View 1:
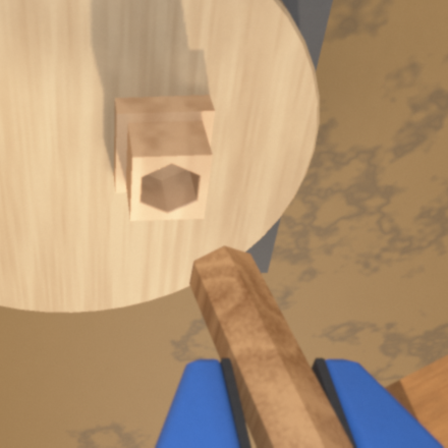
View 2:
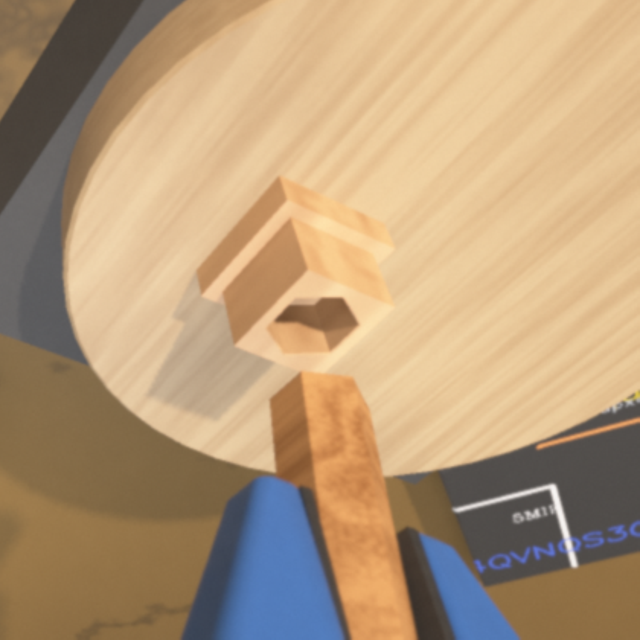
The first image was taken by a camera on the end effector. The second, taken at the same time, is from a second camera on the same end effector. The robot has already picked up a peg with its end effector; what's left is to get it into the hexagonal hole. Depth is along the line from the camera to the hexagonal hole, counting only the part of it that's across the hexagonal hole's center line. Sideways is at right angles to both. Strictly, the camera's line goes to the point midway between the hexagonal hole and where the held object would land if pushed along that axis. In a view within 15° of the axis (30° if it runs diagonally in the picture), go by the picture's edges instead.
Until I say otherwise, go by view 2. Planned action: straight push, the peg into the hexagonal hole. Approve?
No. Tilt the peg's tail end 5.8° right and 7.5° to the far side, pivoting on its tip. Roll it 2.3° counterclockwise, as seen from its tail end. Move the peg 1.9 mm right and 5.9 mm to the far side. Then slide it straight in.
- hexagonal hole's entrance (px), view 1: [169, 189]
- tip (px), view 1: [219, 267]
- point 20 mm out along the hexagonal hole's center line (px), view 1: [187, 280]
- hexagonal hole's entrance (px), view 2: [313, 327]
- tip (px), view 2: [319, 403]
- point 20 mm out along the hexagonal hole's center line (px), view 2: [356, 464]
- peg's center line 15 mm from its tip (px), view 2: [336, 519]
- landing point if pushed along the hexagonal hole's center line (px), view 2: [288, 299]
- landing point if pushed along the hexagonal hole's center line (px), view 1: [201, 198]
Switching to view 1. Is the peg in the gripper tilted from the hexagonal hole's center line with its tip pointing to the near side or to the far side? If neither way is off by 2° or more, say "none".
near side
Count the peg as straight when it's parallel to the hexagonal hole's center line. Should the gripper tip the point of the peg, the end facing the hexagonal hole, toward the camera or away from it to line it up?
Away from it
